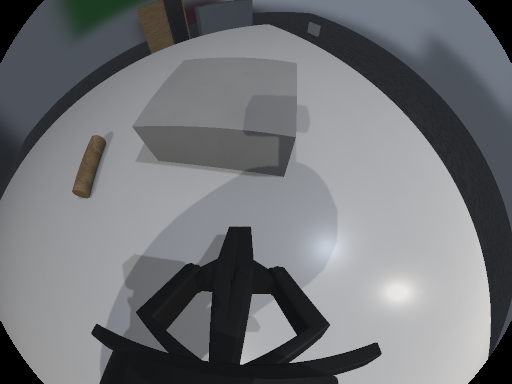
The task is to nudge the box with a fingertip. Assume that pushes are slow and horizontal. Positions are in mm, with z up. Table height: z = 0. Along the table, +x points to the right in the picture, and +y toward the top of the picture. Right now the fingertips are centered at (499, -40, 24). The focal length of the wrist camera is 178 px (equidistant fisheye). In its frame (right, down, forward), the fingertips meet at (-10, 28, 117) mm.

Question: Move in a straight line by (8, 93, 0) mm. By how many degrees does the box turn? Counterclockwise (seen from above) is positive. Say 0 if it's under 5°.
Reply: 15
